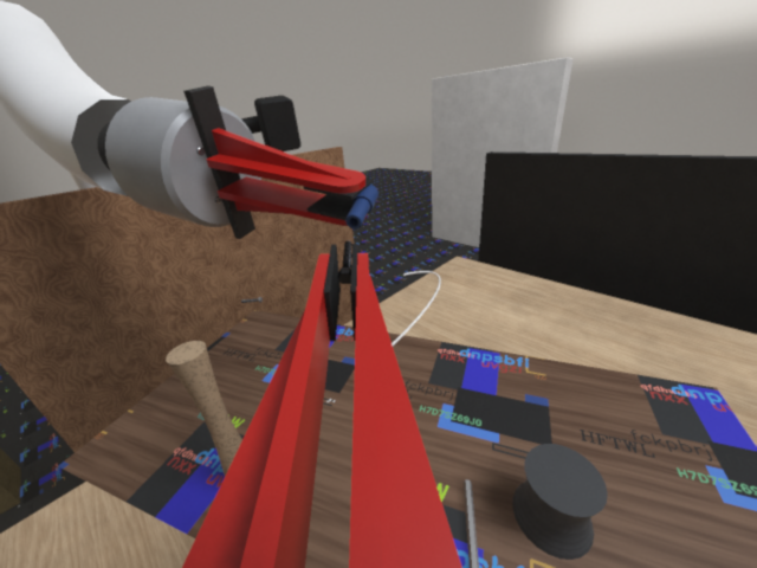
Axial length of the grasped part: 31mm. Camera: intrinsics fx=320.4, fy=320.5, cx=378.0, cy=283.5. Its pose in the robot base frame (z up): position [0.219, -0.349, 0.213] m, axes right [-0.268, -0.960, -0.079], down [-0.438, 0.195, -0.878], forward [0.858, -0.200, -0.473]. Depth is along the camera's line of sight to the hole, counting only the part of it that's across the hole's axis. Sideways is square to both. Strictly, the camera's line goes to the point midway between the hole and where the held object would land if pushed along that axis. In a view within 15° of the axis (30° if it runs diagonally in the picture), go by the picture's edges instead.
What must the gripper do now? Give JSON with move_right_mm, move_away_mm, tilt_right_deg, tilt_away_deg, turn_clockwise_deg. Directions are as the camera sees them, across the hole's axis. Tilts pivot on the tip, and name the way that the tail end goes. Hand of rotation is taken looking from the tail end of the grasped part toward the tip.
{"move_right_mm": -2.6, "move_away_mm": -2.6, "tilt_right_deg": -10, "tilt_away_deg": 11, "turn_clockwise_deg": 0}

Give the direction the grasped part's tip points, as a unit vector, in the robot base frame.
[0.96, -0.24, 0.13]

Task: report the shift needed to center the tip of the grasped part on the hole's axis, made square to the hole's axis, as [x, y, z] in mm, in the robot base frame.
[-0.3, 1.0, 3.6]
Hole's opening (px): (353, 222)
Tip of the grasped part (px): (348, 243)
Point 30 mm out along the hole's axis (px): (336, 254)
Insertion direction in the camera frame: [0.20, -0.64, 0.75]
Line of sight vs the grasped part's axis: 28 degrees
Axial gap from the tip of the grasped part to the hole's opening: 15.2 mm
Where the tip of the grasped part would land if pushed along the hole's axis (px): (356, 228)
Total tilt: 15 degrees
